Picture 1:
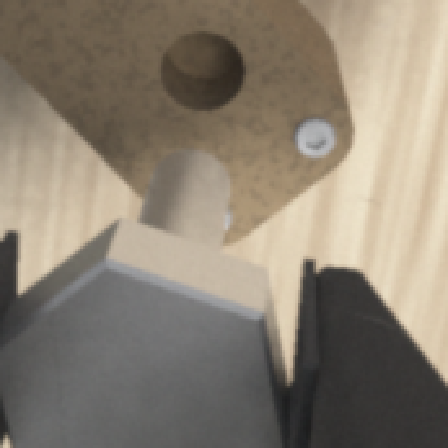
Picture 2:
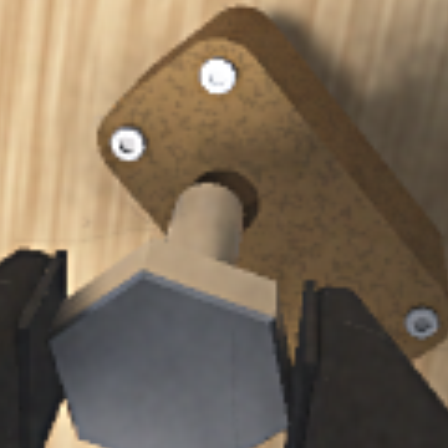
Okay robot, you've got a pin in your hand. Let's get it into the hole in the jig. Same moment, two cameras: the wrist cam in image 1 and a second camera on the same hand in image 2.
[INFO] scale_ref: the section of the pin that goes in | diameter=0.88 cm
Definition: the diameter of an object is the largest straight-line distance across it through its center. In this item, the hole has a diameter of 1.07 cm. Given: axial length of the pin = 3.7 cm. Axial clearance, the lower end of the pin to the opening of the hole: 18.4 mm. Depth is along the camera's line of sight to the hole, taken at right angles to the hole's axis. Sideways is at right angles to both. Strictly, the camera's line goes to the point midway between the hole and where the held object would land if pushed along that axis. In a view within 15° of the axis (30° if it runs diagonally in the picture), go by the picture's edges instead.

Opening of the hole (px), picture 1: (202,71)
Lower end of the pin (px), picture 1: (190,186)
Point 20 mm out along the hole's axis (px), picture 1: (197,143)
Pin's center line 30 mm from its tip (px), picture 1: (151,351)
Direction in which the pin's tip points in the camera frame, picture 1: [0.04, -0.23, 0.97]
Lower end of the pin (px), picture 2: (209,214)
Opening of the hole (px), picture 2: (223,202)
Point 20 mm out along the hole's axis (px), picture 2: (200,261)
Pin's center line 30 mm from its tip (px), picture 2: (179,344)
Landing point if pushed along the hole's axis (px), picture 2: (229,165)
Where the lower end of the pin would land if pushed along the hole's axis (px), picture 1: (196,115)
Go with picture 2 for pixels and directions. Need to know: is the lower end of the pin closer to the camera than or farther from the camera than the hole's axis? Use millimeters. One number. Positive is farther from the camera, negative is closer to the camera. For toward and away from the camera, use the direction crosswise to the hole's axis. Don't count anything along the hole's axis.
-5.9
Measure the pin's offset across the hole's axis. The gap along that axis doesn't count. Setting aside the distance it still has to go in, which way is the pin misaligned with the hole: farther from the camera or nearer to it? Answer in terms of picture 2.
Nearer
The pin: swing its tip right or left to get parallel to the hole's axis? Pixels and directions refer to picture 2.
Right
